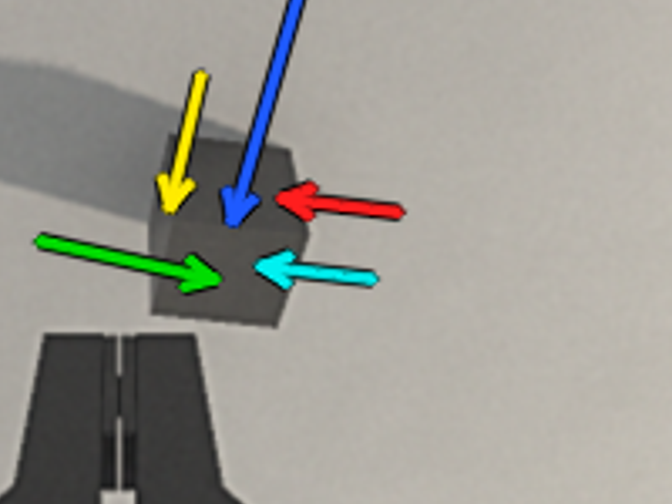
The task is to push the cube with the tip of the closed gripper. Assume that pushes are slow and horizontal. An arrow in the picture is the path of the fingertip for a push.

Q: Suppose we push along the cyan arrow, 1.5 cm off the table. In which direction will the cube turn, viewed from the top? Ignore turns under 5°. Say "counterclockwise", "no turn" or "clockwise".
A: clockwise
